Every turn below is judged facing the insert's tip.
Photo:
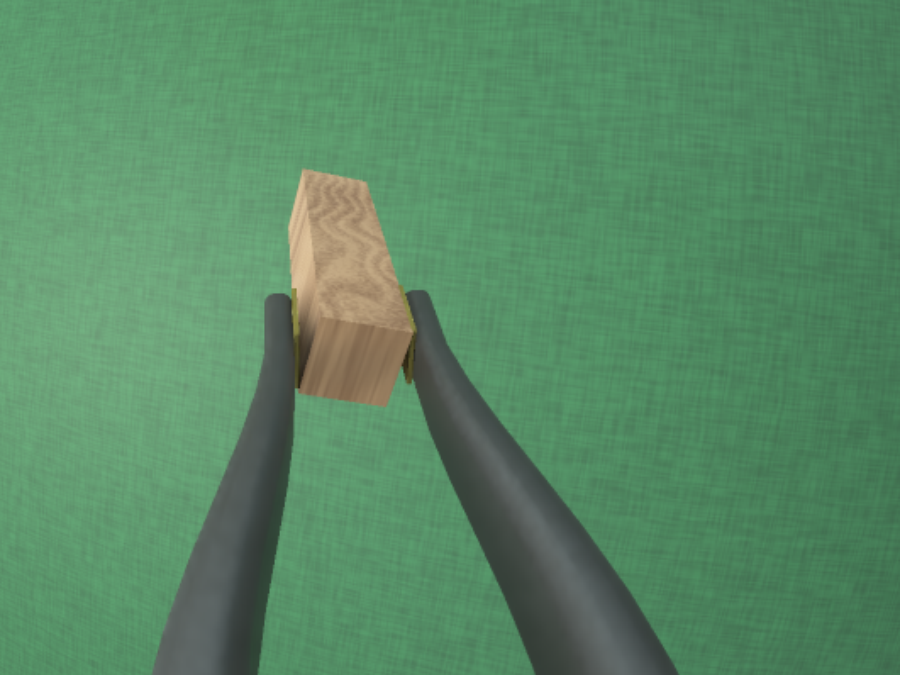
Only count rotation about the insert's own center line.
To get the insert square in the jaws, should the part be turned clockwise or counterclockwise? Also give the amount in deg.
13° clockwise
